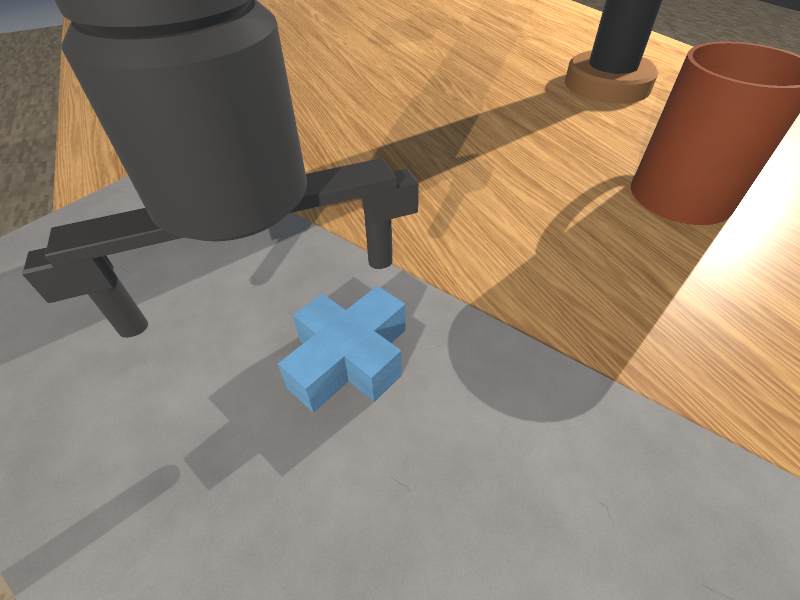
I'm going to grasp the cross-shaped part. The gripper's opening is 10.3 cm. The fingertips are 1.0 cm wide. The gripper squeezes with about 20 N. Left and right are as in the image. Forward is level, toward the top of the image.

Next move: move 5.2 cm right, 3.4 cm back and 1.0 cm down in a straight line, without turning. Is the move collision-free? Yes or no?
Yes
